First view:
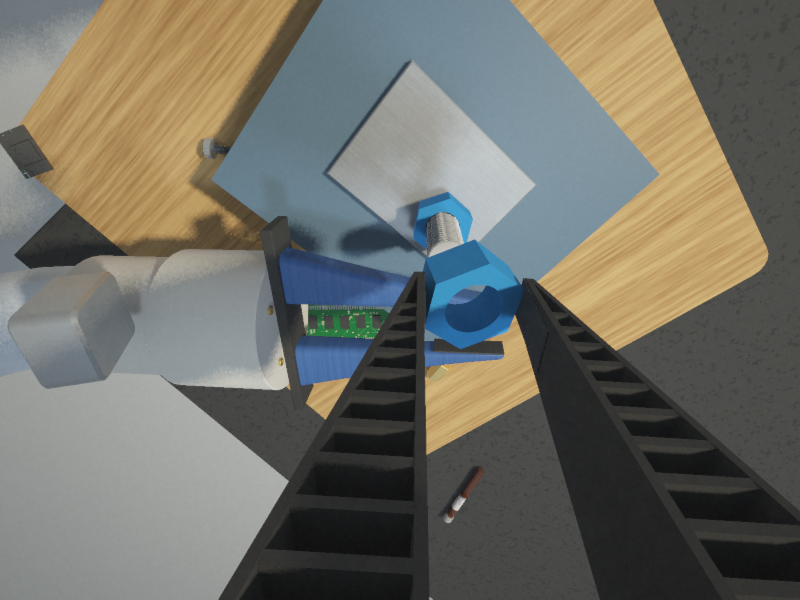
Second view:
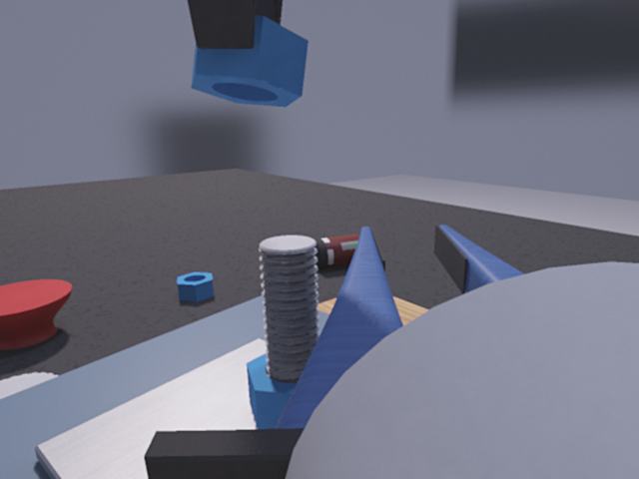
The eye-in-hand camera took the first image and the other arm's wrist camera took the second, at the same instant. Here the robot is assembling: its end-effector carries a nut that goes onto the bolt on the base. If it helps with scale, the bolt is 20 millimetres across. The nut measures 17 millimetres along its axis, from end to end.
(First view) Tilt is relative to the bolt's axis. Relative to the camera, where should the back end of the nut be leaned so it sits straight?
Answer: Toward the camera
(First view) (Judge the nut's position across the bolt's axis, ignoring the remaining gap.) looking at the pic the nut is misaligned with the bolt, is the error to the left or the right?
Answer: to the right
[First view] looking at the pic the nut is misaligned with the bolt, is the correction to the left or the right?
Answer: to the left
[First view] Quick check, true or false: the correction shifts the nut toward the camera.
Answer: False
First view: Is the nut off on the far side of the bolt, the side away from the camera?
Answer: No
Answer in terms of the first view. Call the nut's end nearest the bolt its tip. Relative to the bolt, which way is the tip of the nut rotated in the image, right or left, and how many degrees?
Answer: Left, 9 degrees
